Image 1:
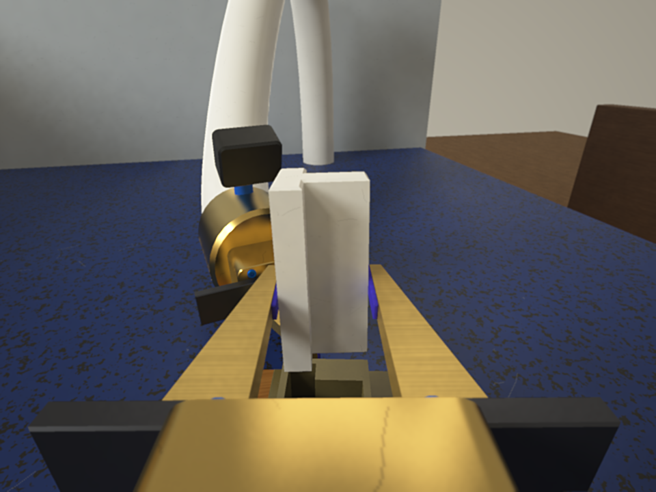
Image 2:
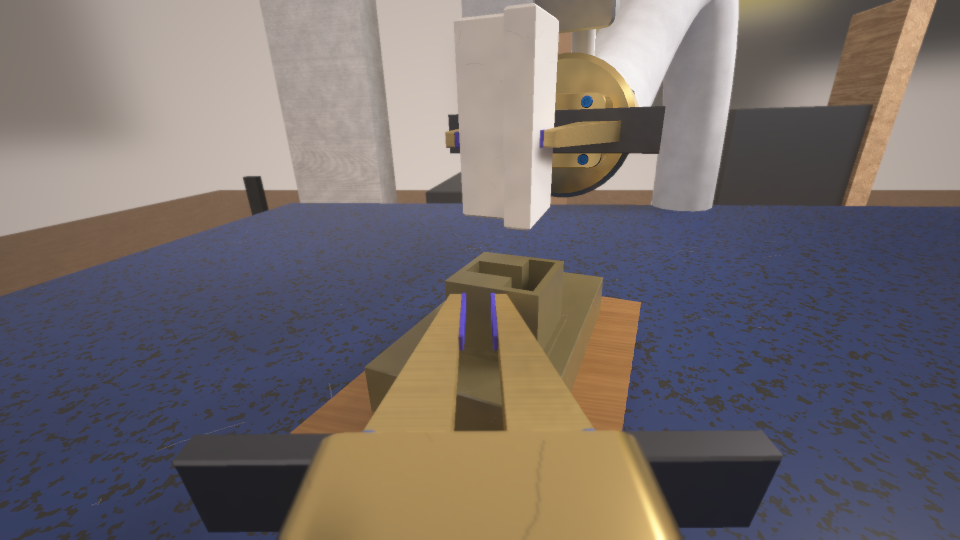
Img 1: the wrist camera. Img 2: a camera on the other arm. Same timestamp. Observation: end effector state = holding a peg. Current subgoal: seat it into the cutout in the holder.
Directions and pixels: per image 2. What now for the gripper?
Swing the peg's top 4° farther from the camera, pivoting on its tip. Turn it 2° clockwise, as seen from its top. Shift the peg 1.3 mm right. Then push it straight in.
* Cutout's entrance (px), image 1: (324, 392)
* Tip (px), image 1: (326, 345)
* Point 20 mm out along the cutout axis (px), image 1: (323, 350)
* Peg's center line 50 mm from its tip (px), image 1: (322, 207)
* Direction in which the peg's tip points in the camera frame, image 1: [0.03, 0.93, 0.37]
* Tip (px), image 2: (503, 215)
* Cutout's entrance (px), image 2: (507, 270)
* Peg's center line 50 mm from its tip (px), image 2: (503, 54)
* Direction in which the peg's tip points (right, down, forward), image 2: [0.03, 0.91, 0.42]
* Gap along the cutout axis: 21.1 mm
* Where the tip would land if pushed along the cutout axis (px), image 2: (503, 271)
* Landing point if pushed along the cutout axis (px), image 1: (327, 389)
